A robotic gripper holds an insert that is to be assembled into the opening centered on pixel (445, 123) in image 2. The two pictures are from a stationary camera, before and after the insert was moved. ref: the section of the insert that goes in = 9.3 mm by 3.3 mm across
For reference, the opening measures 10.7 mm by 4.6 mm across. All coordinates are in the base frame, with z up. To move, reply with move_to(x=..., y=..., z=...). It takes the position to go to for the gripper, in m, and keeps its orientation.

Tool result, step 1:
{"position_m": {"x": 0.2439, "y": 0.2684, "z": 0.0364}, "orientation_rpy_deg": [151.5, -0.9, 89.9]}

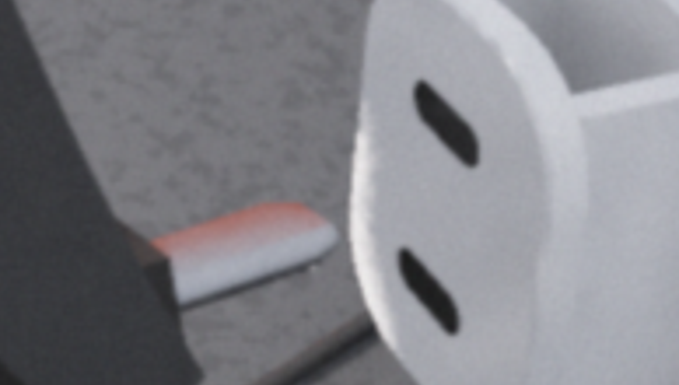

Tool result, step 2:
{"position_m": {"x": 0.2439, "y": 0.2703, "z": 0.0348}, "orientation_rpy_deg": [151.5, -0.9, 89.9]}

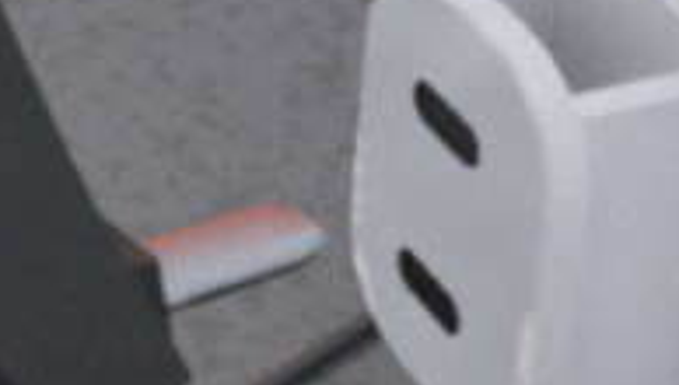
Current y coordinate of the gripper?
0.2703 m
